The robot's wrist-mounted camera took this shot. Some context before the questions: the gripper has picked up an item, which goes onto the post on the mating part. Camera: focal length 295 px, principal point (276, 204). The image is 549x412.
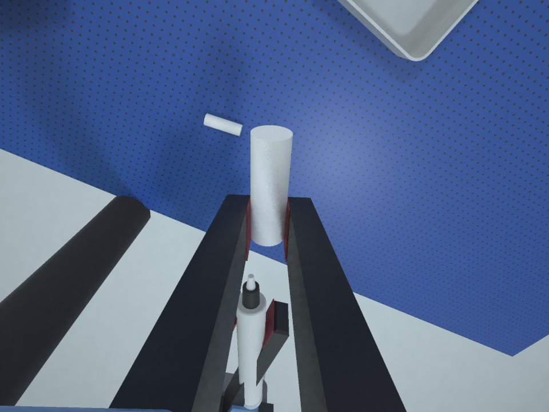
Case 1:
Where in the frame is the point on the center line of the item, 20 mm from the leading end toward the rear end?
(269, 193)
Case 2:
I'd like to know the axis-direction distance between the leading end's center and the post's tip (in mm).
28.0
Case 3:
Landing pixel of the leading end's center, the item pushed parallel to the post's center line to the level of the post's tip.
(265, 282)
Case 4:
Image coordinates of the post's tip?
(251, 276)
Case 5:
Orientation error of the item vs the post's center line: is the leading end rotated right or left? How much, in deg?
0 degrees
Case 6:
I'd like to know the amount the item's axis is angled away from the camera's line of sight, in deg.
49
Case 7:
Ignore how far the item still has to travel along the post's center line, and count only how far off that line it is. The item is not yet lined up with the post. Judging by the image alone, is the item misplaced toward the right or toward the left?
Toward the right
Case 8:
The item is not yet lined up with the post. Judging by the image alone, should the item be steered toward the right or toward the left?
Toward the left
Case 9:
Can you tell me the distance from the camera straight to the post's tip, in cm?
14.2 cm
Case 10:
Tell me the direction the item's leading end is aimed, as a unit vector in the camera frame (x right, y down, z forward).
[-0.05, 0.82, 0.57]
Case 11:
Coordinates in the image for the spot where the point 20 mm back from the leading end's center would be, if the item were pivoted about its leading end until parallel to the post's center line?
(269, 193)
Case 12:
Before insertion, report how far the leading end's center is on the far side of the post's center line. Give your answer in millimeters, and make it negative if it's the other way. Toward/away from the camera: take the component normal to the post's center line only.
-3.5
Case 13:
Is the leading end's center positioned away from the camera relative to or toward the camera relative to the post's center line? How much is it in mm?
3.5 mm toward
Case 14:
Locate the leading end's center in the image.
(267, 235)
